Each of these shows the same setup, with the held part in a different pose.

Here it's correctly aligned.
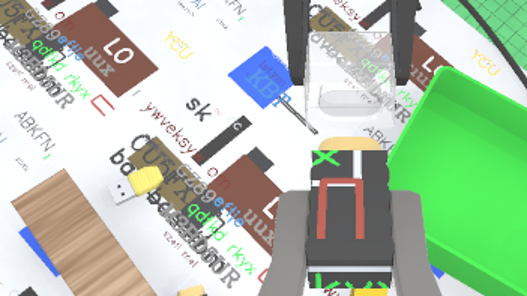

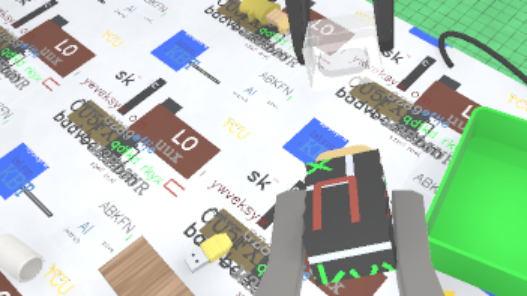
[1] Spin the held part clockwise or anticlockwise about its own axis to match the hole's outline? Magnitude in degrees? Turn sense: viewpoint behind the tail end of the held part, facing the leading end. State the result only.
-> clockwise, 1.1 degrees
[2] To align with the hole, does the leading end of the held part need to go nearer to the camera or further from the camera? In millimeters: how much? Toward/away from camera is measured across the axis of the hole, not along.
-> nearer, 1 mm
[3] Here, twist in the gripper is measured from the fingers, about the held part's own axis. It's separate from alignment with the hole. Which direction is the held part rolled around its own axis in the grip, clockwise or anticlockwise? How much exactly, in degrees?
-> anticlockwise, 12.0 degrees
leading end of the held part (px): (345, 160)

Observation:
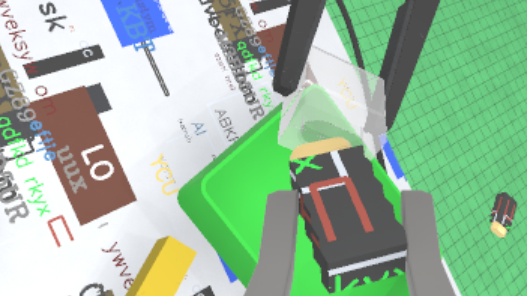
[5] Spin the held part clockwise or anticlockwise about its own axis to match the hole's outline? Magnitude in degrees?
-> clockwise, 30.5 degrees
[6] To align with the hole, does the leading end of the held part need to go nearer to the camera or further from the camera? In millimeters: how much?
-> further, 1 mm
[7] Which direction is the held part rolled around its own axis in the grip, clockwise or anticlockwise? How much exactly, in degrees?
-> anticlockwise, 0.5 degrees
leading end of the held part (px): (319, 151)

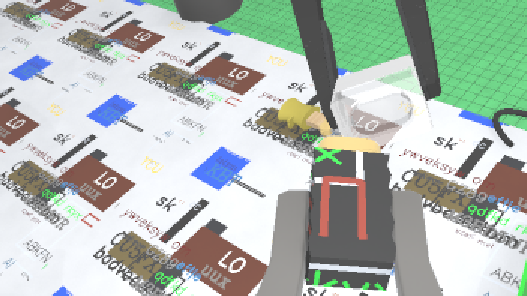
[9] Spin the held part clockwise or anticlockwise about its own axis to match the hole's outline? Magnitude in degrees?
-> anticlockwise, 27.4 degrees
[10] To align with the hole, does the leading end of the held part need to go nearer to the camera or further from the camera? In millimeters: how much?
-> nearer, 4 mm
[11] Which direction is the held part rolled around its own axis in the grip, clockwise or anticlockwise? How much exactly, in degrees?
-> clockwise, 7.2 degrees
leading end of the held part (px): (349, 147)

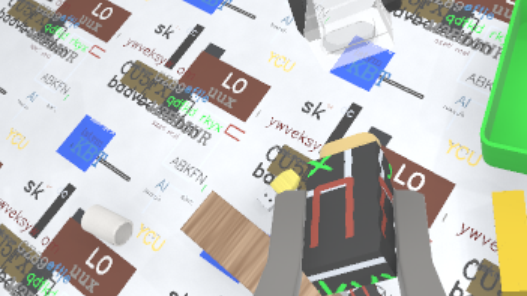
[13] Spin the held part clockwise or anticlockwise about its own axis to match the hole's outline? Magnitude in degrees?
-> 0.0 degrees
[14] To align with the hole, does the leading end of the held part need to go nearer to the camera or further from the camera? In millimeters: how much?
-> 0 mm
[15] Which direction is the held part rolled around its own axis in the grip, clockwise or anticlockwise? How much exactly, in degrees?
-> anticlockwise, 23.5 degrees
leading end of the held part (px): (349, 147)

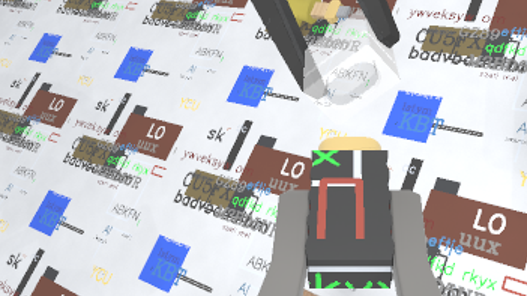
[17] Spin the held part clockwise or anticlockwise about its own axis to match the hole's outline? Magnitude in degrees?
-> anticlockwise, 38.9 degrees
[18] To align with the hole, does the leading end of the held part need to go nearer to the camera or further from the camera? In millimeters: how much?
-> 0 mm
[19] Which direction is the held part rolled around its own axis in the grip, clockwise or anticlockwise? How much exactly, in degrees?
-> 0.0 degrees
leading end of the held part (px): (349, 147)

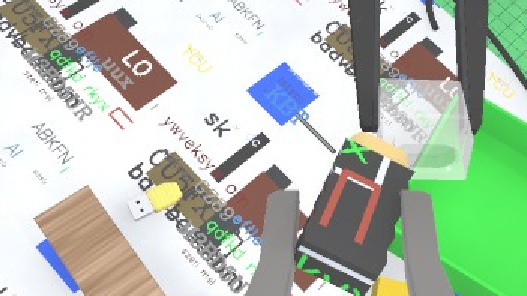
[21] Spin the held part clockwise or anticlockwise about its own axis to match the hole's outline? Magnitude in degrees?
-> anticlockwise, 18.1 degrees
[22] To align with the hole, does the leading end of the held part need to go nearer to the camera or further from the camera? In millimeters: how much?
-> further, 12 mm
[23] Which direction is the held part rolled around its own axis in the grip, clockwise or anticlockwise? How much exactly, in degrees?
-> clockwise, 20.4 degrees
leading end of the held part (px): (379, 150)
